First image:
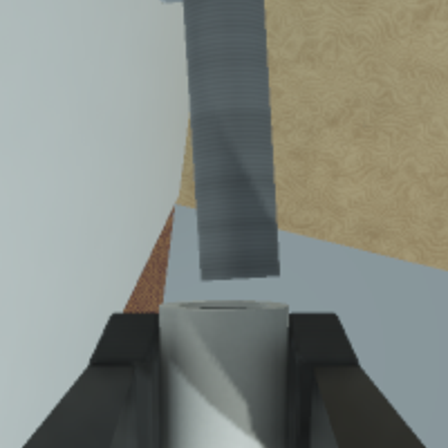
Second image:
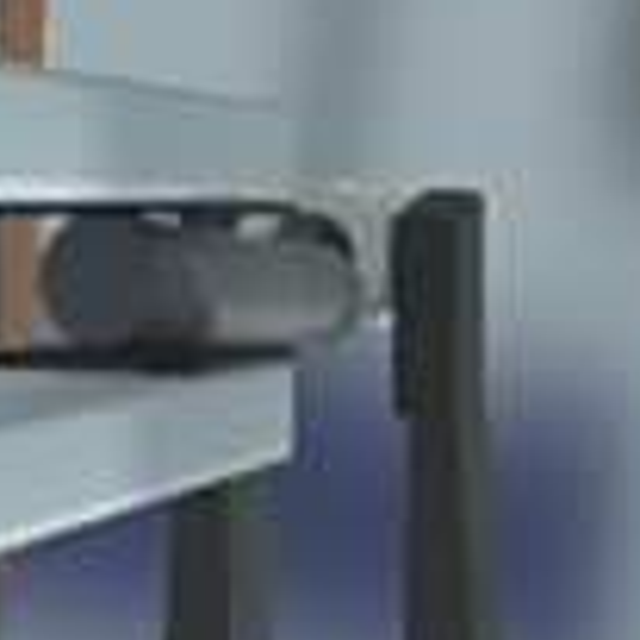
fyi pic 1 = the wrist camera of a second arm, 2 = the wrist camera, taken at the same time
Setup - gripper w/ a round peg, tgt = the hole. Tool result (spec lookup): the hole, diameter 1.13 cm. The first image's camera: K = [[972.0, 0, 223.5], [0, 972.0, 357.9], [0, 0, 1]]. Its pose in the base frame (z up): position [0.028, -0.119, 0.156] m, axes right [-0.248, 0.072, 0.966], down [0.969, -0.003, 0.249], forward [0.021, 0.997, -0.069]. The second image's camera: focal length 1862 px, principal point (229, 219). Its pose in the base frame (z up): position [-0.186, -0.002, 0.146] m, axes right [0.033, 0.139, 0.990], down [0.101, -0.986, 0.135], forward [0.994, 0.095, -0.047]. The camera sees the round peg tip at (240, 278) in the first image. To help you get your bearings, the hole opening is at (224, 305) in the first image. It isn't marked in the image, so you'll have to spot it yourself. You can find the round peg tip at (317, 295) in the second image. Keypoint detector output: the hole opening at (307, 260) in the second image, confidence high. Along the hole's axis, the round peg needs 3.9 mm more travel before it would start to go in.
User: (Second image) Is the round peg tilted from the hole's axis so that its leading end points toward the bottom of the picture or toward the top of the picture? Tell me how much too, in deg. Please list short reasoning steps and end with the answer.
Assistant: Leading end at (317, 295)
50 mm back along its center line: (144, 281)
If it were straight, that would be at (177, 320)
The difference has a component of 37.7 px toward the top of the picture
At about 11.83 px/mm, that's 37.7 / 11.83 = 3.2 mm
Its rear end leans asin(3.2 / 50) = 4° that way, so its leading end points toward the bottom of the picture
So: Down, 4°
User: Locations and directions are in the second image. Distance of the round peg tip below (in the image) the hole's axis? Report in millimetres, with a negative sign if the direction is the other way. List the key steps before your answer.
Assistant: Leading end at (317, 295), hole at (307, 260)
Gap along the axis ≈ 3.9 mm
Pushed straight in, it lands at (326, 293)
Its miss has a component of 32.9 px toward the bottom of the picture
Scale that way ≈ 8.94 px/mm
Offset = 32.9 / 8.94 = 3.7 mm
So: +3.7
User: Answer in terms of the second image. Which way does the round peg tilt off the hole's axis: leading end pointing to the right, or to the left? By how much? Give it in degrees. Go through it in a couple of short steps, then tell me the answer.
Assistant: Leading end at (317, 295)
50 mm back along its center line: (144, 281)
If it were straight, that would be at (177, 320)
The difference has a component of 33.5 px to the left
At about 11.11 px/mm, that's 33.5 / 11.11 = 3.0 mm
Its rear end leans asin(3.0 / 50) = 3° that way, so its leading end points to the right
So: Right, 3°
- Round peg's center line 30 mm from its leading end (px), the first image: (226, 50)
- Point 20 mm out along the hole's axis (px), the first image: (224, 157)
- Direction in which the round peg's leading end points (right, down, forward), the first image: [0.06, 1.00, 0.08]
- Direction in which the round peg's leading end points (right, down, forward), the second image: [0.34, 0.06, 0.94]
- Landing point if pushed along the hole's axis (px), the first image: (240, 307)
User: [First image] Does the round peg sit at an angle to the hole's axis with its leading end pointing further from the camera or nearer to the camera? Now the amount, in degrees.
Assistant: Nearer, 4°
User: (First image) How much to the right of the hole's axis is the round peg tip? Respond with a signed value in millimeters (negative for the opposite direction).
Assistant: +2.3
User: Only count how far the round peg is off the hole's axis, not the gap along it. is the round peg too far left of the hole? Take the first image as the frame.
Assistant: no
